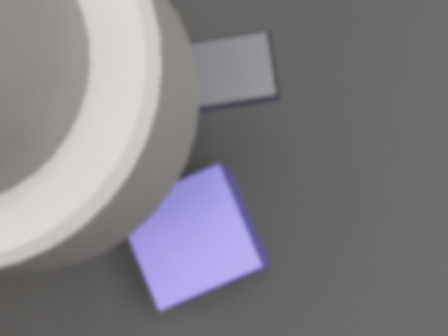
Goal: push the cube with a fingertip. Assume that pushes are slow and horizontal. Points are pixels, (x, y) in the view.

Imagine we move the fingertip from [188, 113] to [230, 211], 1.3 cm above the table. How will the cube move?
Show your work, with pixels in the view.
In the view, it goes mostly down.
The center of mass is at [197, 238].
The push's line passes right of the center of mass.
Pushing down, right of the center of mass, turns it clockwise.
Answer: It slides, and turns clockwise by about 30° (seen from above).
